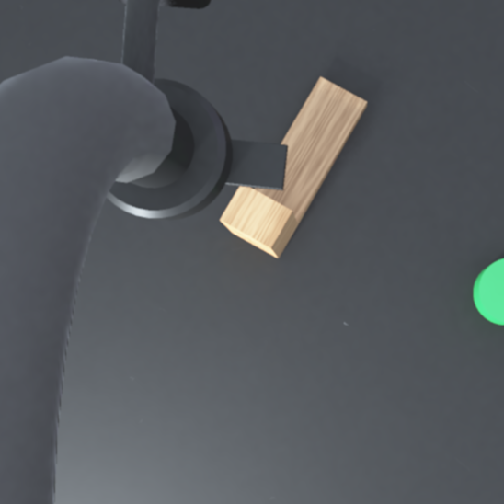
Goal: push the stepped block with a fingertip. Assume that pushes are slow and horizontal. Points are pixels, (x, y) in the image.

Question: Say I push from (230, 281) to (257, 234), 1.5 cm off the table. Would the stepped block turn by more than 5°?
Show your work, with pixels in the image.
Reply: In the image, it goes mostly up.
The center of mass is at (280, 192).
The push's line passes through the center of mass.
Pushing up, through the center of mass, slides it with almost no turn.
Answer: No
